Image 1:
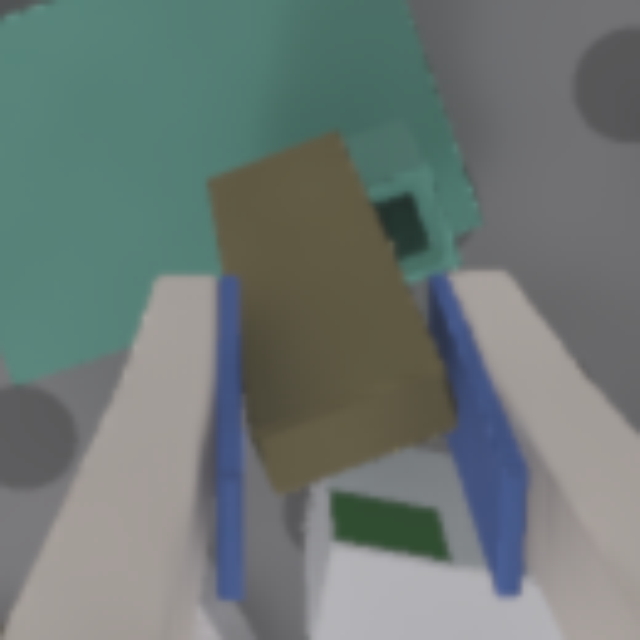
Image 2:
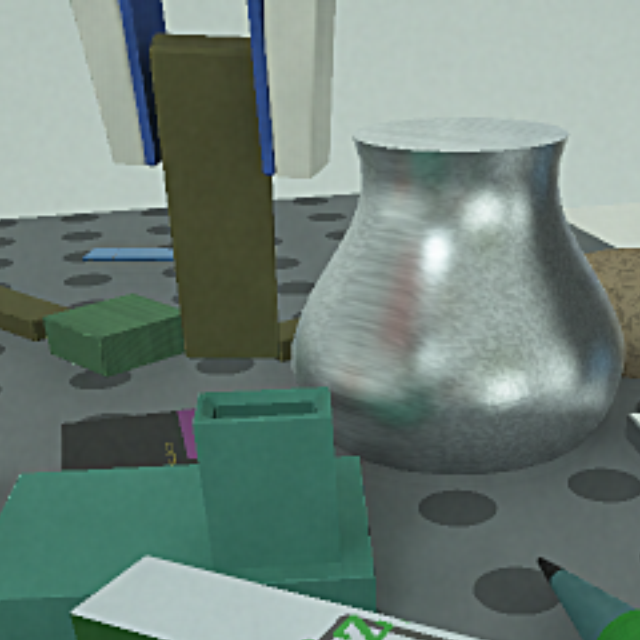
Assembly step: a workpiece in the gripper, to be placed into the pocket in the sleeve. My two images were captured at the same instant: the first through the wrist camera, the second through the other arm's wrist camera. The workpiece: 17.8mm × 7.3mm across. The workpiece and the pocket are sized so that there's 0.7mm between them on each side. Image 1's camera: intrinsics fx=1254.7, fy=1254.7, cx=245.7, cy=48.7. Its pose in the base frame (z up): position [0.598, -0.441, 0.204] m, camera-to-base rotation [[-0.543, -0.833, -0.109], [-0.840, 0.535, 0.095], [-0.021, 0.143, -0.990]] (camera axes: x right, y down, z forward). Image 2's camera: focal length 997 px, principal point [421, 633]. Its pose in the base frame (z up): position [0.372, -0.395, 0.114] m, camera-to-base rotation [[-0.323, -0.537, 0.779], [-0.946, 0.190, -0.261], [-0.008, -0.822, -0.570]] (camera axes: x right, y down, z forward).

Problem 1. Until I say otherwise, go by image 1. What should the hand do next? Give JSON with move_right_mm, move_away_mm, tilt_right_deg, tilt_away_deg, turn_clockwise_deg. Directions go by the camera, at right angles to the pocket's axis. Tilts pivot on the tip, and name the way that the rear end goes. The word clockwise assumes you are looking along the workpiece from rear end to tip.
{"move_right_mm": 8.3, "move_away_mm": 12.2, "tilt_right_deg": -5, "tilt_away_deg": -11, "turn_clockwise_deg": 0}
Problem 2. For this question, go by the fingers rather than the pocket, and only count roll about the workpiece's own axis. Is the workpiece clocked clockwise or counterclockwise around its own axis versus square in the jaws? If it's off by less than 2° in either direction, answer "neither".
Counterclockwise
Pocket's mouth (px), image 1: [355, 247]
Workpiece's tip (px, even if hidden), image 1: [281, 176]
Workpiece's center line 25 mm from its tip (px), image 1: [310, 272]
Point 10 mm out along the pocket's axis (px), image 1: [360, 271]
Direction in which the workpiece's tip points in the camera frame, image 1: [-0.10, -0.32, 0.94]
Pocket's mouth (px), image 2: [263, 403]
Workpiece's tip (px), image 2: [233, 349]
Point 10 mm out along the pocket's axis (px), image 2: [258, 350]
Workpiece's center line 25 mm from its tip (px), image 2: [223, 223]
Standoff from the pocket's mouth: 5.8 mm
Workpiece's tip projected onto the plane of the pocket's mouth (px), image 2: [236, 378]
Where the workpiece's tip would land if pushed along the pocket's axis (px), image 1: [280, 166]
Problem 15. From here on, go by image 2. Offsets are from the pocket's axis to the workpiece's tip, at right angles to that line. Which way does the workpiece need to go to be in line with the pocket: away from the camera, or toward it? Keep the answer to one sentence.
It needs to go toward the camera.
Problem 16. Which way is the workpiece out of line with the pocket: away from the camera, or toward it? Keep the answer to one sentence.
It is out of line away from the camera.
